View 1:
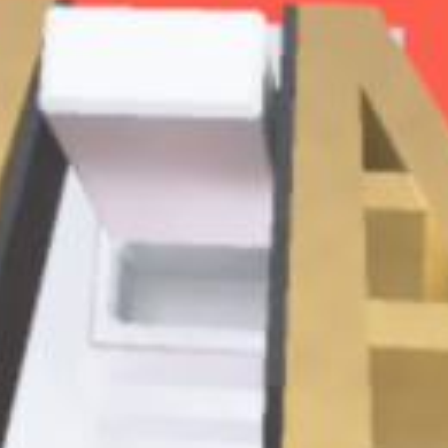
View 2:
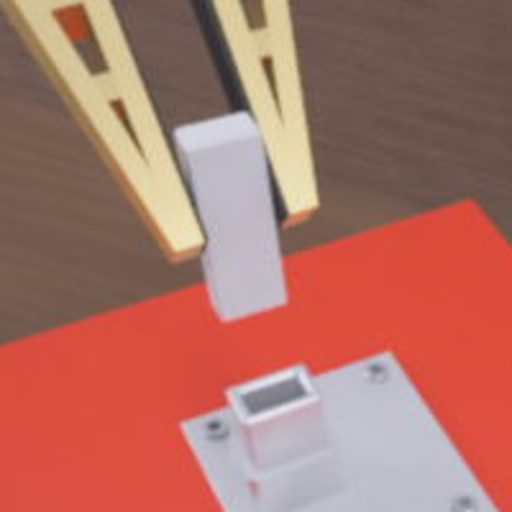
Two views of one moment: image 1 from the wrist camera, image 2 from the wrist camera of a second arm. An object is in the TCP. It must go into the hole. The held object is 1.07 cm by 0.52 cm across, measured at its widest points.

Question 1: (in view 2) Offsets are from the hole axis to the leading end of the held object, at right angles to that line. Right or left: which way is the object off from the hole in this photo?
It's off to the left.
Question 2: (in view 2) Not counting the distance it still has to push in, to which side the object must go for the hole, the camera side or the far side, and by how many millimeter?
To the far side, 0.7 mm.
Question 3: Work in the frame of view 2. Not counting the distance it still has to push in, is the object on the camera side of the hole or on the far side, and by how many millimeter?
On the camera side, 0.7 mm.
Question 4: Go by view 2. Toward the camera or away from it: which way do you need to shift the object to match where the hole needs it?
Away
